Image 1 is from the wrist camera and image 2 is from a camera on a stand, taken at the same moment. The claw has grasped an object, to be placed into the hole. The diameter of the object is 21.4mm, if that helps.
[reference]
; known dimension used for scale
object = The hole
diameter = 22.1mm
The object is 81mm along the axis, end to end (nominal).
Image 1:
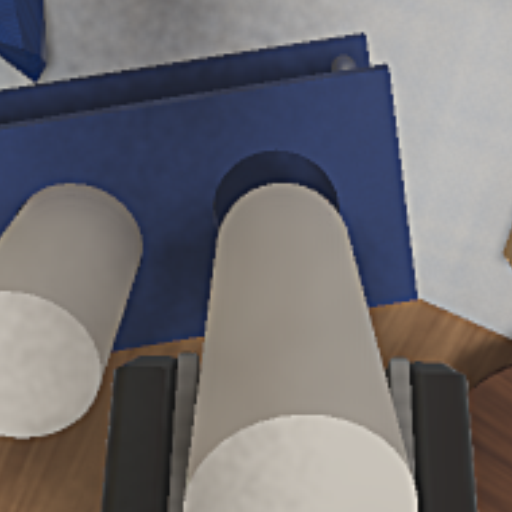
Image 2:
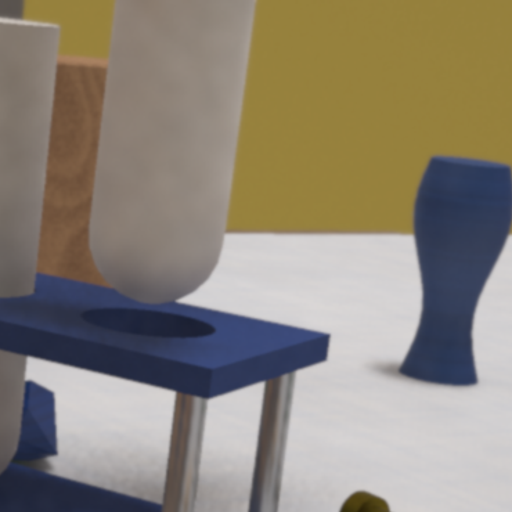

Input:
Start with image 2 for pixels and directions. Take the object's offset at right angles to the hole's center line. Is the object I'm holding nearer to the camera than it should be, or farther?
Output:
It's nearer than it should be.
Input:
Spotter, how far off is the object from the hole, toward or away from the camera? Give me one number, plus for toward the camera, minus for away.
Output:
+2 mm
